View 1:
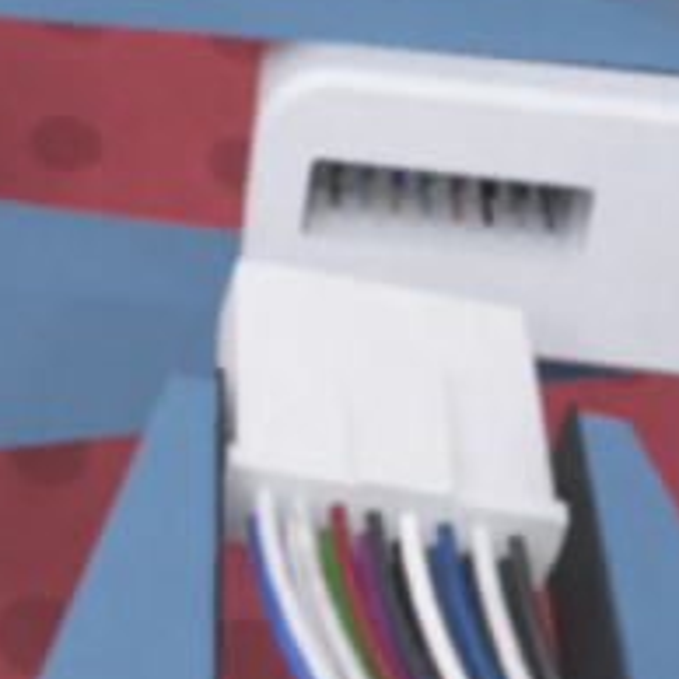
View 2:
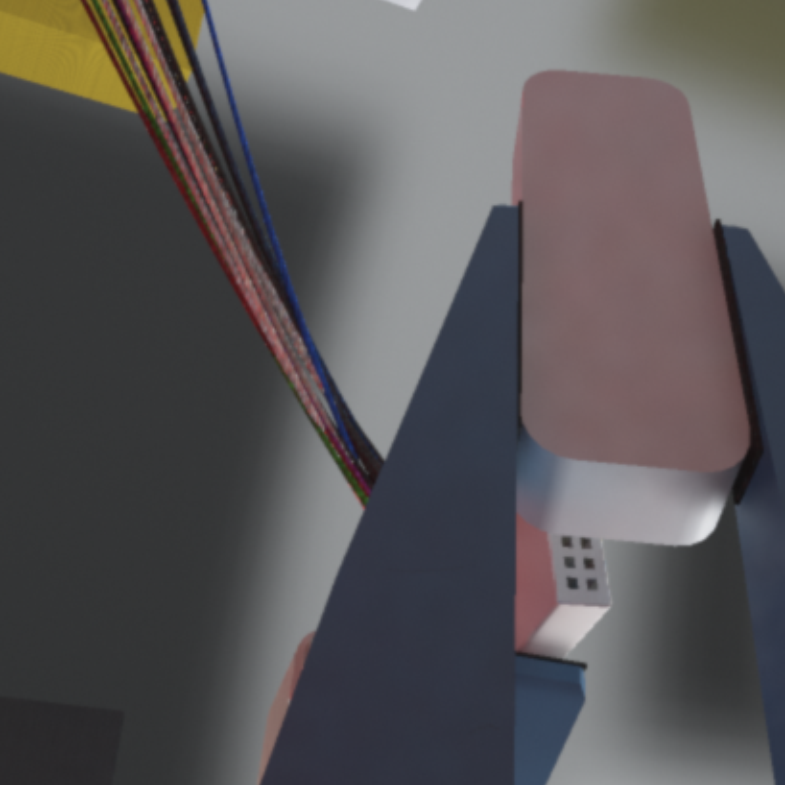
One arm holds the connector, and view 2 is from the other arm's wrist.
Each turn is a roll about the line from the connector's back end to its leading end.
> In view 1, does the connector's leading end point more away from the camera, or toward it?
away

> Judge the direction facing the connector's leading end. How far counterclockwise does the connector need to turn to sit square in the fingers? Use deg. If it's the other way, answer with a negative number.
-6.0
